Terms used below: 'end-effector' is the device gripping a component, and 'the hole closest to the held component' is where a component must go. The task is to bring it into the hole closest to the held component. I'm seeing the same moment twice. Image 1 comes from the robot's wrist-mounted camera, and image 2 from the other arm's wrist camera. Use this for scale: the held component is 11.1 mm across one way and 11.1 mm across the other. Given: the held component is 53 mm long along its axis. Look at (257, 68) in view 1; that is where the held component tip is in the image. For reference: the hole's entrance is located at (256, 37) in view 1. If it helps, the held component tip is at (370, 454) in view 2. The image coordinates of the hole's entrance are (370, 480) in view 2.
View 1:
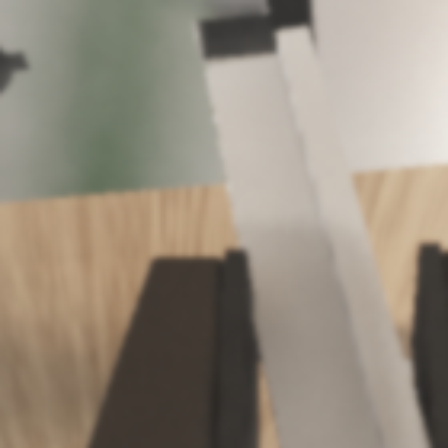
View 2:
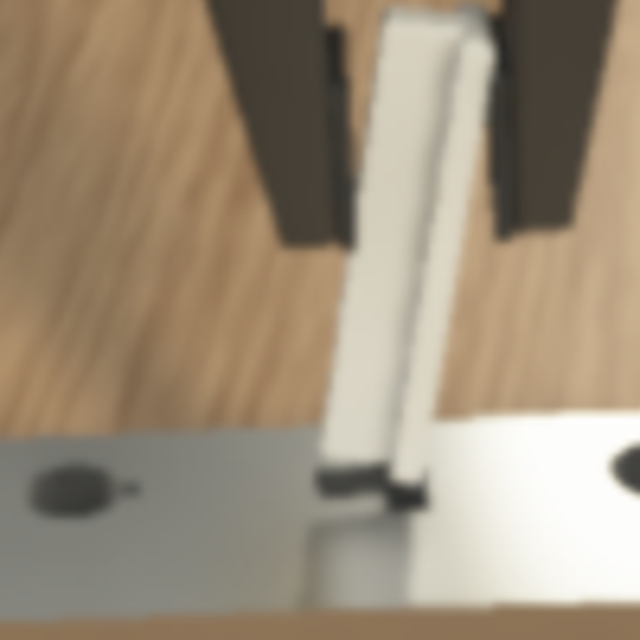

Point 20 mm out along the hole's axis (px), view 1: (262, 178)
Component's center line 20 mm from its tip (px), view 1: (292, 214)
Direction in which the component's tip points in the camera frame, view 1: [-0.20, -0.71, 0.67]
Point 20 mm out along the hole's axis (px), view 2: (369, 326)
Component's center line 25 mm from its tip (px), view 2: (400, 259)
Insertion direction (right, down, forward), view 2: [0.03, 0.81, 0.58]
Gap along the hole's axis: 4.0 mm
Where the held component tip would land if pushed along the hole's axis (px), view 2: (370, 484)
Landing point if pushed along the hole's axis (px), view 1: (256, 42)
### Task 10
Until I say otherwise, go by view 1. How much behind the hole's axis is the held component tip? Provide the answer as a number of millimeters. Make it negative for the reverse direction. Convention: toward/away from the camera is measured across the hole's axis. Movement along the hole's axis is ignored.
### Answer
0.8
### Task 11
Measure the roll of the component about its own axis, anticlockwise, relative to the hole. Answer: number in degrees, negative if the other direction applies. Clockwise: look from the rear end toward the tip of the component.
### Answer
-2
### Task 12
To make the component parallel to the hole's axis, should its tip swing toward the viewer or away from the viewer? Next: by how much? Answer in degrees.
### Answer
0°
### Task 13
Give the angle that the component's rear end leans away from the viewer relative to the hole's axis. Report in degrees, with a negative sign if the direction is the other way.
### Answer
0
